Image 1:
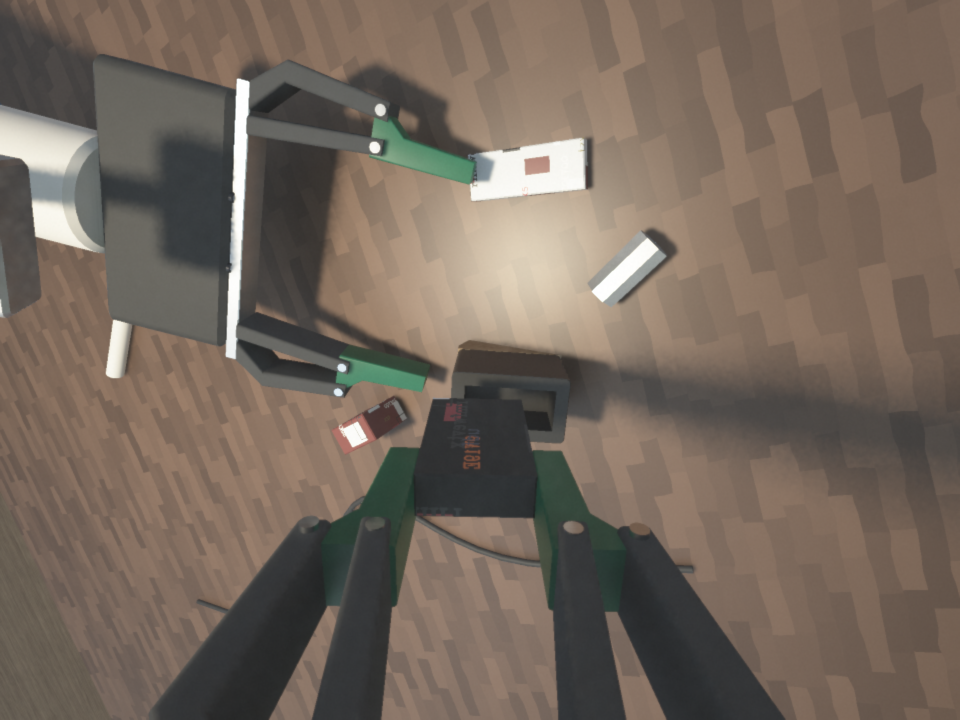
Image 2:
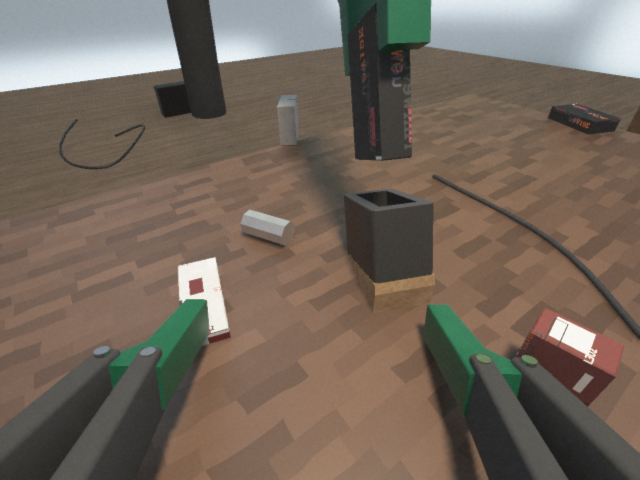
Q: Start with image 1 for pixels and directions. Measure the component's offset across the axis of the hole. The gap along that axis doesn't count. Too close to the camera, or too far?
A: Too close.
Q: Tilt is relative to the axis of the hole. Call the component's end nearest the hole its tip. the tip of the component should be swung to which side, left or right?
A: right
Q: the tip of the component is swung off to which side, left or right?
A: left
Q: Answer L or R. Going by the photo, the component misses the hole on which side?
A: L
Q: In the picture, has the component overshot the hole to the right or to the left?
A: It has overshot to the left.
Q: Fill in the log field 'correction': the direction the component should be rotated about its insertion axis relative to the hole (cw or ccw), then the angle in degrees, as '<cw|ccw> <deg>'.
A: cw 2
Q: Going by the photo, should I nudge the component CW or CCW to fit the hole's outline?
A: Nudge it 2° CW.
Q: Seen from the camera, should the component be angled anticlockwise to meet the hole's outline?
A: No
